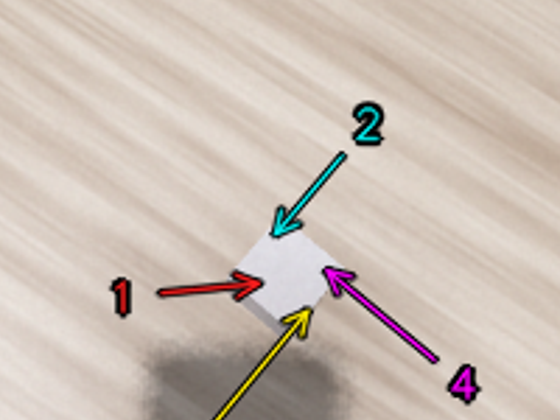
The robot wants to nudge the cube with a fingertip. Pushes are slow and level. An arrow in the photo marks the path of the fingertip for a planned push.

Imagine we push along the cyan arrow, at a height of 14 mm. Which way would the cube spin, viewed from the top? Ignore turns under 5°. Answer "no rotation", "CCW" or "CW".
CCW
